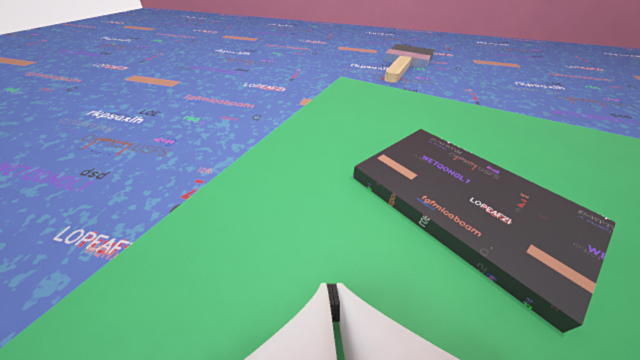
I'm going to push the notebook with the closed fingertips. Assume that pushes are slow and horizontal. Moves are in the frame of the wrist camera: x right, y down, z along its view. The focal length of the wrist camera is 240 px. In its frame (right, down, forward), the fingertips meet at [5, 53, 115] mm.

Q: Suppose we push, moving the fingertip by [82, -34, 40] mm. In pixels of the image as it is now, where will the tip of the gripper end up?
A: [455, 209]

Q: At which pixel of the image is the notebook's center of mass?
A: [468, 197]

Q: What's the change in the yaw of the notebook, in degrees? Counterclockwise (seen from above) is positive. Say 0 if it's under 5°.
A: 0

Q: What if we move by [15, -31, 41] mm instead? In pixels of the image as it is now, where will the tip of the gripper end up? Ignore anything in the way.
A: [350, 214]
